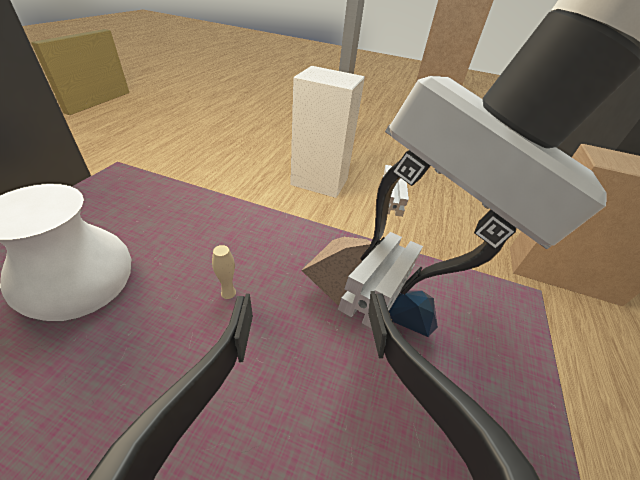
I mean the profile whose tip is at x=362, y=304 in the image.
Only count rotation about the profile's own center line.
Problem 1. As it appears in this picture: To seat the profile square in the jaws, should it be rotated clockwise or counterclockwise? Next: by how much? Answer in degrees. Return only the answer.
16.3° clockwise

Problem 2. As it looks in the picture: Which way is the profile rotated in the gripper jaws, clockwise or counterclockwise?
counterclockwise

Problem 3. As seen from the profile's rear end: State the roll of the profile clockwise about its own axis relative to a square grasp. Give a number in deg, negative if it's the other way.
16.3

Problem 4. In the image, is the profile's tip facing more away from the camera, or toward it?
toward

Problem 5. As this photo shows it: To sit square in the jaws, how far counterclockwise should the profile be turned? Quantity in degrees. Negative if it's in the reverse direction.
-16.3
